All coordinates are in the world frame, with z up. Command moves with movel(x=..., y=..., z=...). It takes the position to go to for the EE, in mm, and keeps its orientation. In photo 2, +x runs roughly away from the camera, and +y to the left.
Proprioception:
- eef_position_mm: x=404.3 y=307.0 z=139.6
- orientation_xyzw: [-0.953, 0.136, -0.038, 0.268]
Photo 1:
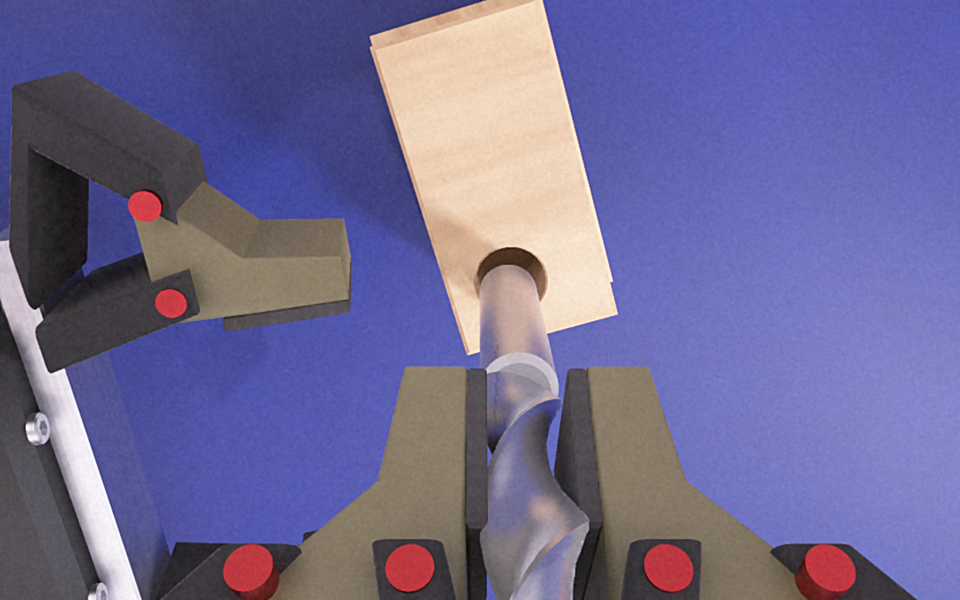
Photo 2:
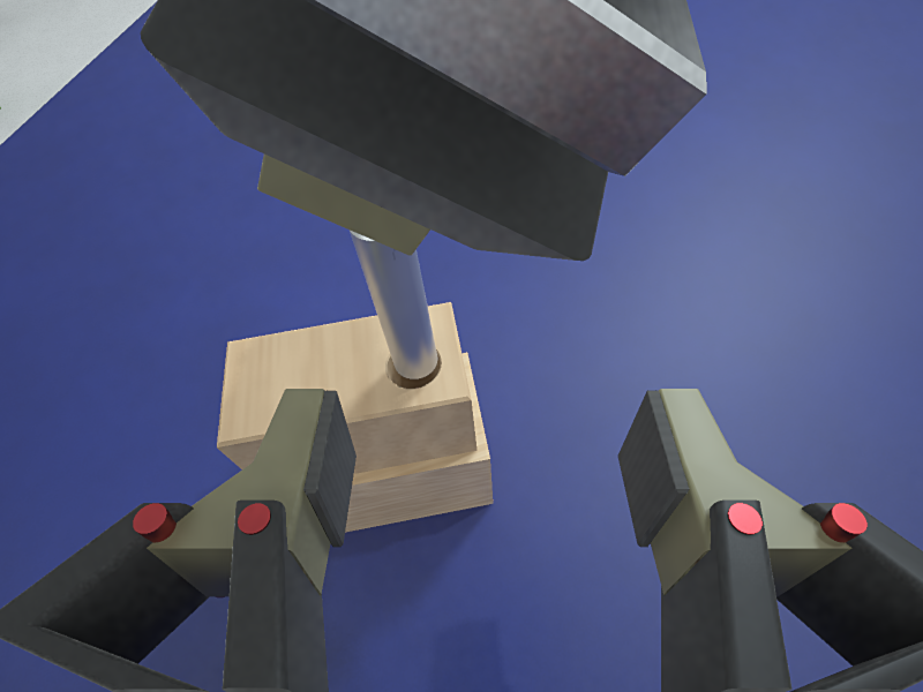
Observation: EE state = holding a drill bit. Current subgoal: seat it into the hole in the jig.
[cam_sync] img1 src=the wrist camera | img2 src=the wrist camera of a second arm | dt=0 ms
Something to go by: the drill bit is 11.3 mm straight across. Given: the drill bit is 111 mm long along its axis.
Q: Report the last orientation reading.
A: [-0.953, 0.136, -0.038, 0.268]
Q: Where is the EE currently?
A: x=404.3 y=307.0 z=139.6
